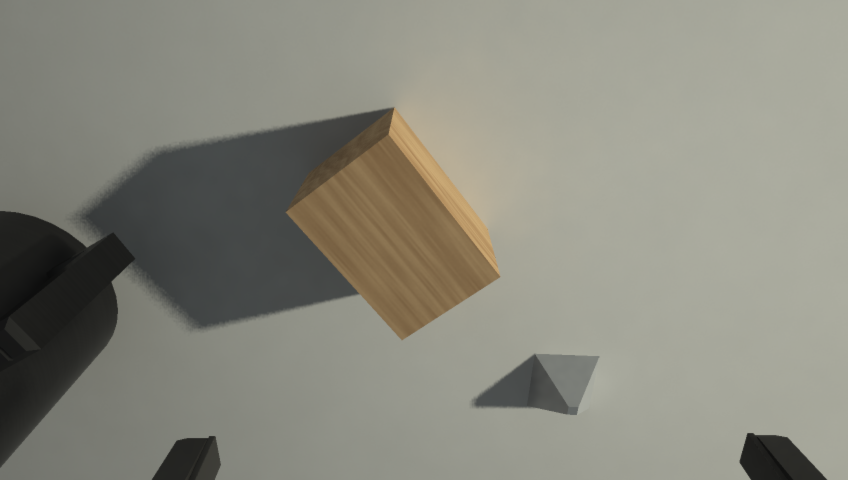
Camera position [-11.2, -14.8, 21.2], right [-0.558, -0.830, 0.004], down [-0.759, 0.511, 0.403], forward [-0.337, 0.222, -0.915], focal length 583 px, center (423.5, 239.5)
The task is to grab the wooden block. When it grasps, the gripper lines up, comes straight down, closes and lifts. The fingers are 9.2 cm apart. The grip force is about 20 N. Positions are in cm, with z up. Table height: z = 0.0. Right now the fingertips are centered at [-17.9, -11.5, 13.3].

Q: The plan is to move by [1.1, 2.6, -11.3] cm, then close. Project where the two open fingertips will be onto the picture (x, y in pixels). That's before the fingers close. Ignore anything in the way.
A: [243, 228] and [502, 227]

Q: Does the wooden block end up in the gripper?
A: Yes
